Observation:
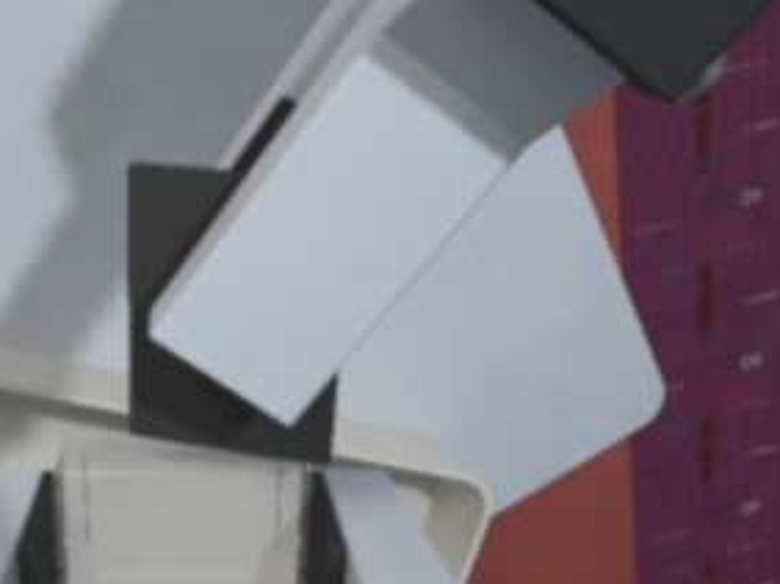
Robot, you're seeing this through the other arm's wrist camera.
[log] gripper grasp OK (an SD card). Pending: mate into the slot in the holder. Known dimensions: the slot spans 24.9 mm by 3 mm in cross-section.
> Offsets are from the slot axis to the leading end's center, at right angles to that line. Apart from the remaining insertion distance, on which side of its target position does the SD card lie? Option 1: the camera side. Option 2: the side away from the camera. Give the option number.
1

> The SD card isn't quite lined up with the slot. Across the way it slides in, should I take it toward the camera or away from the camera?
away

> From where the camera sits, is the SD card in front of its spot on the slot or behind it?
in front

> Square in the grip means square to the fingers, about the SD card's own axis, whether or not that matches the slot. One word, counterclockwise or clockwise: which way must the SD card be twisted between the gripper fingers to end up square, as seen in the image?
counterclockwise

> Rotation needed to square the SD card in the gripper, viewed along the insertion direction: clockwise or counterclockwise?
Counterclockwise

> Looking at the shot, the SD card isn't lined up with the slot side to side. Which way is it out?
Right

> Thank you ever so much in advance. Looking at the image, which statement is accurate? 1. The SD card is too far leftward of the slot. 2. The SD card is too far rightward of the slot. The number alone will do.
2

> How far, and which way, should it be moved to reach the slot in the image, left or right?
5.6 mm left

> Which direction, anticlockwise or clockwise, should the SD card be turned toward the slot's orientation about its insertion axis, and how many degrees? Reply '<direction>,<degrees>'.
anticlockwise,18

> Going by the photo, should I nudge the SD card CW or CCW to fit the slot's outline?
Nudge it 18° CCW.

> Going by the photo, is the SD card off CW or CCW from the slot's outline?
It's off 18° CW.

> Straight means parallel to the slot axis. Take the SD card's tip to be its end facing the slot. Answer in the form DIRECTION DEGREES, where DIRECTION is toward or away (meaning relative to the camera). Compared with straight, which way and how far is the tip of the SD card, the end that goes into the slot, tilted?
away 2

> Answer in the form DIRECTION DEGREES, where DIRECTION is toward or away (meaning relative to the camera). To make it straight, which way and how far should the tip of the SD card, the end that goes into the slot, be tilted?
toward 2

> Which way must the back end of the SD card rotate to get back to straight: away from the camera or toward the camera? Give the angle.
Away from the camera, 2°
